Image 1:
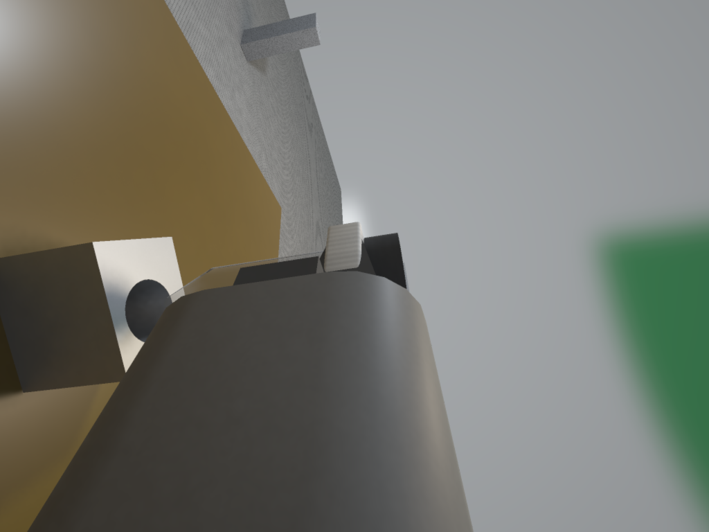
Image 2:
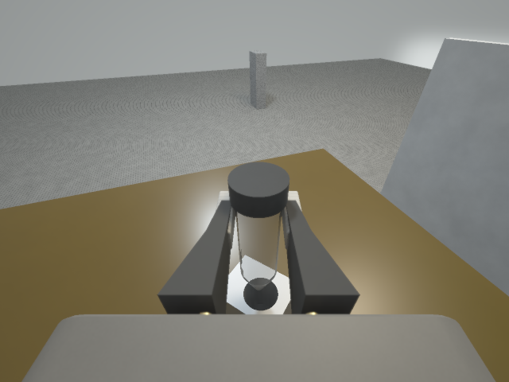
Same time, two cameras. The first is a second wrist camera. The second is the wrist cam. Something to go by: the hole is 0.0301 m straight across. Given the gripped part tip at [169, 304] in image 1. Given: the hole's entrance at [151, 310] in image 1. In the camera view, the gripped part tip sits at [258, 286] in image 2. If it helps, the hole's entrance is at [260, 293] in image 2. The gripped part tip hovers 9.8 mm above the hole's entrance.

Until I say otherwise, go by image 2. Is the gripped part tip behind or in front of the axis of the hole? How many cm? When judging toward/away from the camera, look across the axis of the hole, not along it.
0.06 cm behind
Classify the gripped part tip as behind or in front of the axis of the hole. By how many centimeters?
0.06 cm behind
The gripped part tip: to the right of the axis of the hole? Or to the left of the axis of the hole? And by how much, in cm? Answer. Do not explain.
0.18 cm left
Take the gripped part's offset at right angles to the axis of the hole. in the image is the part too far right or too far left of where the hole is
too far left
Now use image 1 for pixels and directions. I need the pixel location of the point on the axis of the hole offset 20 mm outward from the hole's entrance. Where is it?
[190, 305]
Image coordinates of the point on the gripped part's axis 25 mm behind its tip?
[219, 297]
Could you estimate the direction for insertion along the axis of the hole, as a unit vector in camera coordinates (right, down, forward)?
[-0.98, 0.14, 0.12]
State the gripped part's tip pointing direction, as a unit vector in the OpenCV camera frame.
[-0.98, 0.14, 0.12]
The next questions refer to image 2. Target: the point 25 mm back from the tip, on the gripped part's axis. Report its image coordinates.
[258, 268]
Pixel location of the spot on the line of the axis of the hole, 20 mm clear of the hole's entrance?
[260, 280]
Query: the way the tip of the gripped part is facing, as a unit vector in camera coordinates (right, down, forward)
[0.00, 0.78, 0.63]
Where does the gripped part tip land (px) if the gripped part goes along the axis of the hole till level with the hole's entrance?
[258, 292]
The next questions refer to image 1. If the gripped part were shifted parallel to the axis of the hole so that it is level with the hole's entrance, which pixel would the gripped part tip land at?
[150, 307]
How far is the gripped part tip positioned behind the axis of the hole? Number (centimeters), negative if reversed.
-0.07
